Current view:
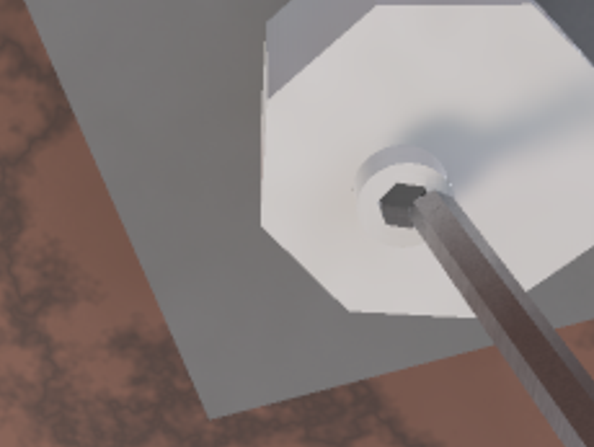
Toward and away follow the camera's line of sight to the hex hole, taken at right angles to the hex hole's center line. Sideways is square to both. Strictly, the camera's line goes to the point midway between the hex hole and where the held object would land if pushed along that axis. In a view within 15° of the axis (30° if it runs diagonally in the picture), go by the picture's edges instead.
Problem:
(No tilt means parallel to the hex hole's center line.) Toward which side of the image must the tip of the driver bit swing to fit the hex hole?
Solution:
Right
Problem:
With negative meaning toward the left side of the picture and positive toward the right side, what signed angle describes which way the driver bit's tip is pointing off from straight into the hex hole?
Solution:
-10.4°
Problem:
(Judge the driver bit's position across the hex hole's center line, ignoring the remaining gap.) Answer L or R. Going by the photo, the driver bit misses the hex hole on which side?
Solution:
R
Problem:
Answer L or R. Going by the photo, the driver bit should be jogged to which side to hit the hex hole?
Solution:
L
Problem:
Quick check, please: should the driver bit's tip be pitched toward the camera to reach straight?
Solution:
No
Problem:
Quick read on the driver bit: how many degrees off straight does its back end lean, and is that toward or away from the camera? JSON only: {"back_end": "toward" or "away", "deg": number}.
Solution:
{"back_end": "away", "deg": 12.2}
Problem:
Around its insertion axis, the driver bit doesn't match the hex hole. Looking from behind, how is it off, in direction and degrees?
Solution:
Clockwise by 20.6°
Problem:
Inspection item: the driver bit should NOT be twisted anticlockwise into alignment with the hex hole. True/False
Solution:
False
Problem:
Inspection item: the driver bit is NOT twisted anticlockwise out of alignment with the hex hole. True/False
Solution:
True
